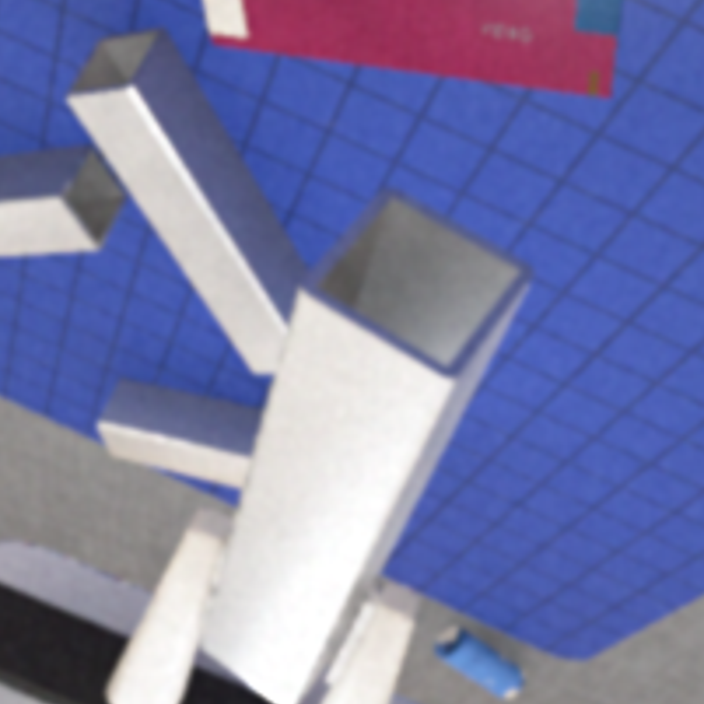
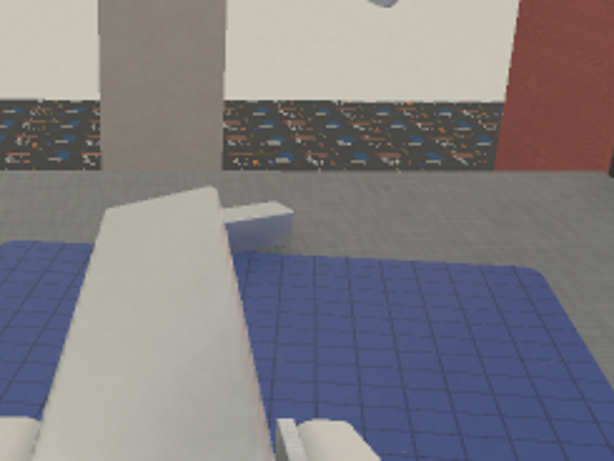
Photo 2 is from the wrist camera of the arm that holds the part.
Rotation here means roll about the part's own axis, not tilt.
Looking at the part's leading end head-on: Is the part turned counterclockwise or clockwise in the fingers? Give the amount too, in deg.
13° clockwise
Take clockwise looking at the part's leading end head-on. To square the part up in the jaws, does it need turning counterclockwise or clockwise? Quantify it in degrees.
13° counterclockwise
